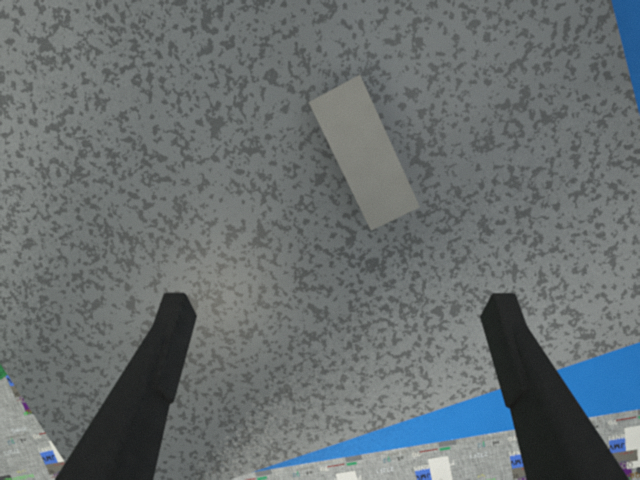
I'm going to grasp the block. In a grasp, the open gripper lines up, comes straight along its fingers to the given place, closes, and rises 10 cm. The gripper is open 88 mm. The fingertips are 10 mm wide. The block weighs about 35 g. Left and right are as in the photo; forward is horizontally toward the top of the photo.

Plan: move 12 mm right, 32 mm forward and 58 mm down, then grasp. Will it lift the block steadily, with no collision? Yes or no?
No
